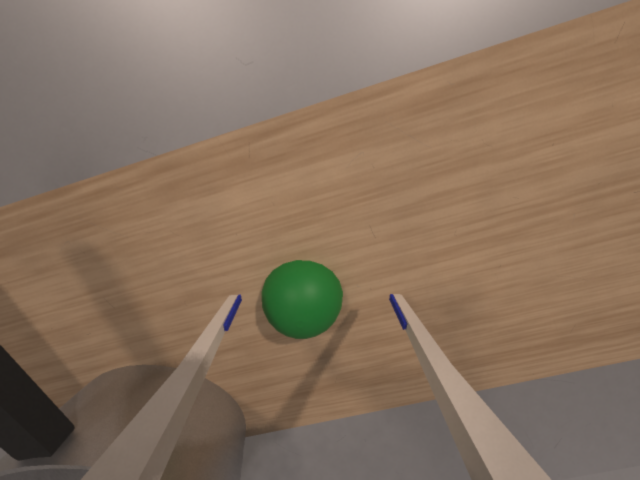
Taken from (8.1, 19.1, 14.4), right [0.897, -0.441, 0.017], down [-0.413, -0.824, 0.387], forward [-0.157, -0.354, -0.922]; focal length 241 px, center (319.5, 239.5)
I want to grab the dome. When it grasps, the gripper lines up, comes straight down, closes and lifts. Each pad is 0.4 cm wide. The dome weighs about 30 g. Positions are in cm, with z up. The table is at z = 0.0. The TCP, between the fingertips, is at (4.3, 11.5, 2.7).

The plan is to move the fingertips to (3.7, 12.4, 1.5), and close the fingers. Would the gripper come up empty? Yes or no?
Yes

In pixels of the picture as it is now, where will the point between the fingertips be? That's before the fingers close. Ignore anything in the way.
(300, 276)

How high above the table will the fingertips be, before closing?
1.5 cm

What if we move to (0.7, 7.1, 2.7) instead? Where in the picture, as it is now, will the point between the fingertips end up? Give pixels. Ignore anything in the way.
(297, 364)

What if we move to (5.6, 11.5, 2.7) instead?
(336, 288)

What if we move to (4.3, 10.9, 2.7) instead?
(319, 303)

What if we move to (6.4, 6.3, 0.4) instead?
(372, 318)

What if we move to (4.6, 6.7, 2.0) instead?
(351, 339)

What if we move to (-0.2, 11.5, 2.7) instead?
(250, 324)

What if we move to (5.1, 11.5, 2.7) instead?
(328, 291)

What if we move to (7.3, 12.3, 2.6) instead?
(357, 263)
